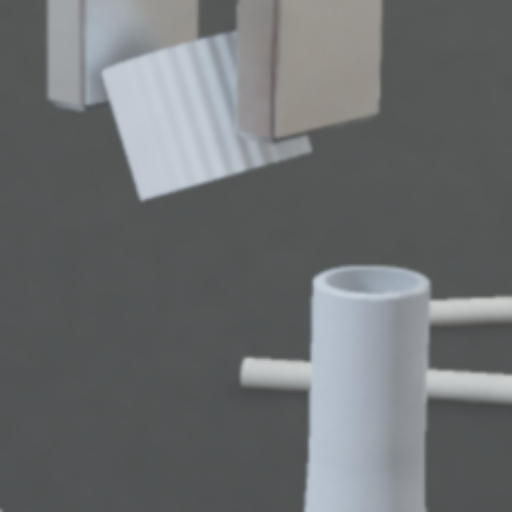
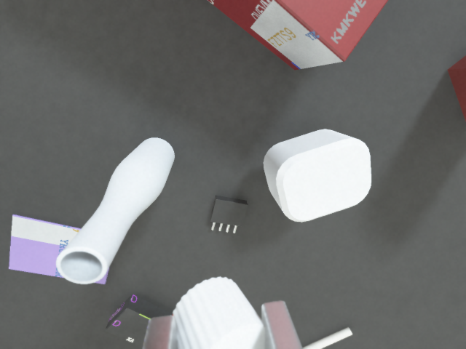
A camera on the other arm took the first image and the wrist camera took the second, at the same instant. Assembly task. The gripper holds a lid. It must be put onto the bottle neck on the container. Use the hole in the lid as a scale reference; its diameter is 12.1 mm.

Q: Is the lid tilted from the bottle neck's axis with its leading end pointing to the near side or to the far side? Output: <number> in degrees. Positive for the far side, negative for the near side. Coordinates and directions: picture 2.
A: 8
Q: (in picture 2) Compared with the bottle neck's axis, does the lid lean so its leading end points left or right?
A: Left
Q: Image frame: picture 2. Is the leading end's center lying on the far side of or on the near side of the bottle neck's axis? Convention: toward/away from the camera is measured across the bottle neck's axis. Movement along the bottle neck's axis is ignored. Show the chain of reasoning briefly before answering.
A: Picture 2: leading end at (207, 308), bottle neck at (81, 266)
Picture 1: leading end at (227, 175), bottle neck at (372, 280)
Let g be the gap along the axis, d the offset away from picture 2's camera, and s the offset to the right in picture 2
s ≈ 30.4 mm
In picture 2 it looks -1.8 mm out along the axis: 0.73 g + 0.64 d - 0.22 s = -1.8
In picture 1 it looks -15.1 mm across the axis (right is positive): 0.81 d - 0.59 s = -15.1
Solving: g = 3.6 mm, d = 3.5 mm
=> Far side
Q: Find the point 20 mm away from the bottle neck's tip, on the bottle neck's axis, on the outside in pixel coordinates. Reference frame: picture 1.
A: (378, 66)
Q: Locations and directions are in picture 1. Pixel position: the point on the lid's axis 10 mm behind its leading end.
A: (198, 82)
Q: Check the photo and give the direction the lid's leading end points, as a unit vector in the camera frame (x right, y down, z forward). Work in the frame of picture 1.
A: [0.27, 0.96, 0.08]
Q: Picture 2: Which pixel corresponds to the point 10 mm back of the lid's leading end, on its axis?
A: (225, 345)
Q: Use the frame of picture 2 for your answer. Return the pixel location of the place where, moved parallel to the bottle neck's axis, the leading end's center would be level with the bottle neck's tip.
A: (207, 296)
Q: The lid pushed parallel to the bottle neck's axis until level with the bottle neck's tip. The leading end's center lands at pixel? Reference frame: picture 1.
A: (227, 207)
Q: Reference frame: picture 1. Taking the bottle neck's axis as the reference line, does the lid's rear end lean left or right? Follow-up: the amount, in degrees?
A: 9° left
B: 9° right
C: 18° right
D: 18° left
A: D
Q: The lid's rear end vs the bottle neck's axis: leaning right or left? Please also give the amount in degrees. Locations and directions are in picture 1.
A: Left, 18°
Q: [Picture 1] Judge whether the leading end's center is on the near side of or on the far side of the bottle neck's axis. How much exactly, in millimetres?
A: Far side, 27.3 mm
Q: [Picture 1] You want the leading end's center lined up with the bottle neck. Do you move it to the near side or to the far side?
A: Near side
